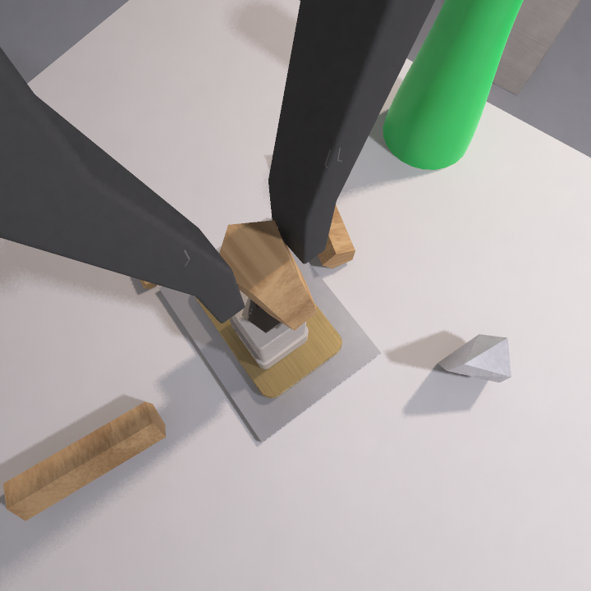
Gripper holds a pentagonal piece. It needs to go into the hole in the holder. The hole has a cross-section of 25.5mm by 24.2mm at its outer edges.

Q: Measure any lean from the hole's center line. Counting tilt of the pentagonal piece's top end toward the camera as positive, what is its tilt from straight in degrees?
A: 6°
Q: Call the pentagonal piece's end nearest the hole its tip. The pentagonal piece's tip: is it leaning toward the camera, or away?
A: away
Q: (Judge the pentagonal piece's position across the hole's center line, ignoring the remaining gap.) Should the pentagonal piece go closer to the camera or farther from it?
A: Farther
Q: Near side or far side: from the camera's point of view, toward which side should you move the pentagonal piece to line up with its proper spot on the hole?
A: Far side
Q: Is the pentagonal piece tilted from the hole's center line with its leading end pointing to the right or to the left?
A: Right
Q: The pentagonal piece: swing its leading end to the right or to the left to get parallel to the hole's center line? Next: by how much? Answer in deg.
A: Left, 10°
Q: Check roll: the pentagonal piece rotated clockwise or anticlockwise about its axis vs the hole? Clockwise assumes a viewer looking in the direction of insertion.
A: Anticlockwise
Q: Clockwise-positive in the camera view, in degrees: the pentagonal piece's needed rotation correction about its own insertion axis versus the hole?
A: 2°
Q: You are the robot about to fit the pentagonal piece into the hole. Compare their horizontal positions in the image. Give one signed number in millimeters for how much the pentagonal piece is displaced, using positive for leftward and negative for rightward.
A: -14.0 mm
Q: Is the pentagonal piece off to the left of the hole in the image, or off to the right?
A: It's off to the right.
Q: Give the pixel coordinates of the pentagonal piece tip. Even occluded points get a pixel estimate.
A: [293, 305]
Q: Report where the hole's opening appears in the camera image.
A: [265, 307]
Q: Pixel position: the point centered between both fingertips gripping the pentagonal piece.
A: [259, 265]
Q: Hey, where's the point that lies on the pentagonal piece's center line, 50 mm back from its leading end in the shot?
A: [273, 281]
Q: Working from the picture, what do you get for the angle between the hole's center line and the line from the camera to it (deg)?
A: 18°
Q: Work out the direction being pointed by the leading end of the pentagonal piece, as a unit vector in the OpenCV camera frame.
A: [0.14, 0.20, 0.97]
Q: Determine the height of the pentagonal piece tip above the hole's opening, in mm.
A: 10.0 mm
